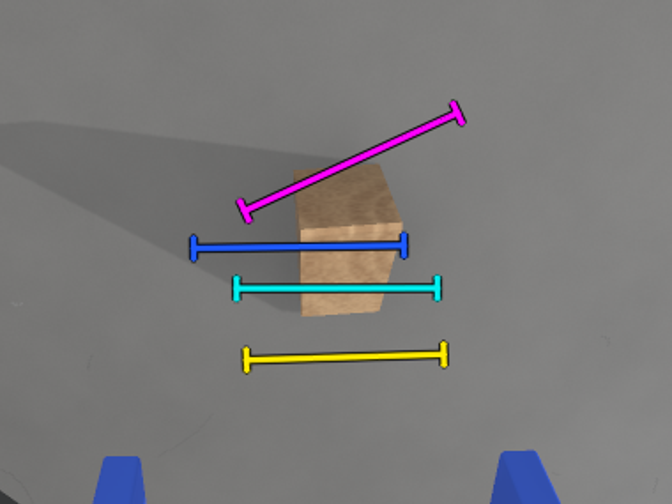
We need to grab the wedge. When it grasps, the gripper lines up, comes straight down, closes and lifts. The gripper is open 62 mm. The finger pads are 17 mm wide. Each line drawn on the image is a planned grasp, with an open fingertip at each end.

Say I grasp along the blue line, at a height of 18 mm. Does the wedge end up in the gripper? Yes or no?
Yes
